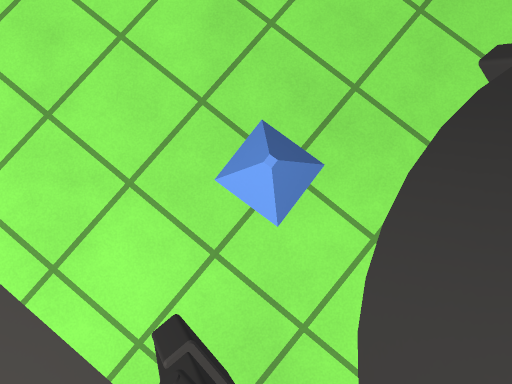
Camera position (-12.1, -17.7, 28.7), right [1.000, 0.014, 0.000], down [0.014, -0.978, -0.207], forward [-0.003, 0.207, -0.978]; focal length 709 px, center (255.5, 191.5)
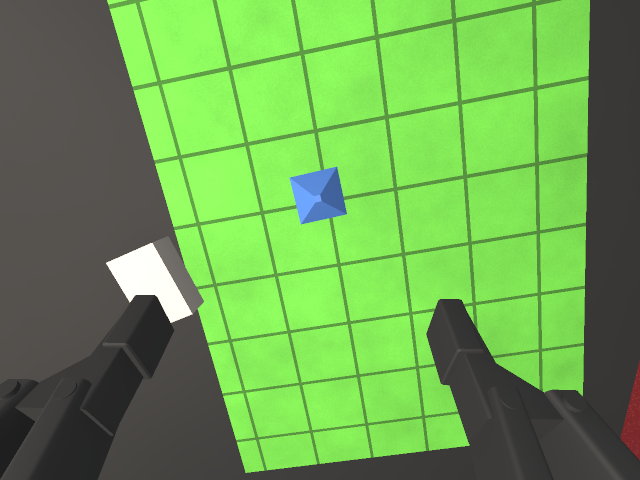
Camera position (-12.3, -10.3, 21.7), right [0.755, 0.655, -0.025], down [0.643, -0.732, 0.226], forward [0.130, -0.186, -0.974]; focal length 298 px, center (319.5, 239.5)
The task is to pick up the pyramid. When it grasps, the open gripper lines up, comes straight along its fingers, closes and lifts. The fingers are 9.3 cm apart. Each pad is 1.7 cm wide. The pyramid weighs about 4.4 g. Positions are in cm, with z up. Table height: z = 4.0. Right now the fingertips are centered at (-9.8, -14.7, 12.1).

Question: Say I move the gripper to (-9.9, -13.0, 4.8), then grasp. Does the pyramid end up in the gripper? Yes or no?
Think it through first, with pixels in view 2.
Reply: Open fingertips: (247, 234) and (408, 236)
Their height above the table: 0.8 cm
Way in: clear.
Between the pads: nothing. They close 0.6 cm short of it.
Answer: No

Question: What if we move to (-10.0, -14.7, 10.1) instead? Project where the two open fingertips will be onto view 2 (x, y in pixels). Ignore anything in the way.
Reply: (187, 288) and (411, 290)

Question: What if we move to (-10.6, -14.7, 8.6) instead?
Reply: (190, 267) and (392, 269)
